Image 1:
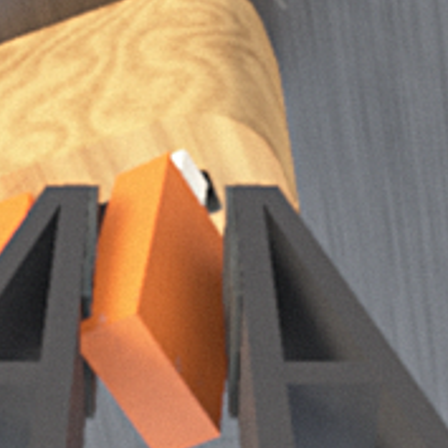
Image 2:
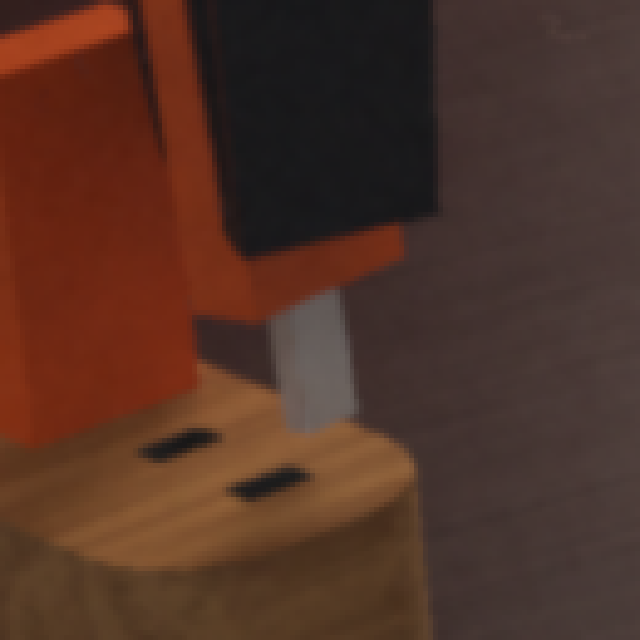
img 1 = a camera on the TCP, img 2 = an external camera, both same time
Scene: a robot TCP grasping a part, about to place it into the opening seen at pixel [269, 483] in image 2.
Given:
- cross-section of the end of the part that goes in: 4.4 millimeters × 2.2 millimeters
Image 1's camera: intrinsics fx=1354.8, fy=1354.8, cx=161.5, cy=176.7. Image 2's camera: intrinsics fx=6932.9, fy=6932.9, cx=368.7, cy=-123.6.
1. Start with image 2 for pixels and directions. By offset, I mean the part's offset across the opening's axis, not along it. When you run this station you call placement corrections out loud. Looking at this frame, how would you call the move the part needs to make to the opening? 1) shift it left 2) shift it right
1
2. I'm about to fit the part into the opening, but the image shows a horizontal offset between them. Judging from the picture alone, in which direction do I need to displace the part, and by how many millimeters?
Left, 4 mm.
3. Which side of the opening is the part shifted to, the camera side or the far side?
The far side, 2 mm.
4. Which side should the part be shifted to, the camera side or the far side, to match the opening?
The camera side, 2 mm.
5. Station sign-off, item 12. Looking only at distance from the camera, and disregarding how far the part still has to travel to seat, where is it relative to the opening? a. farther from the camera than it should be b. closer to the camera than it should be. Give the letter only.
a
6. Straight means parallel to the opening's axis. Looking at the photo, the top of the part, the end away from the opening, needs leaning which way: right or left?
right
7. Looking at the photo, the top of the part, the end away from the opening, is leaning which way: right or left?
left
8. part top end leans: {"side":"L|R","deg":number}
{"side":"L","deg":3}
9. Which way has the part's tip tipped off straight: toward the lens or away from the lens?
Toward the lens, by 4°.
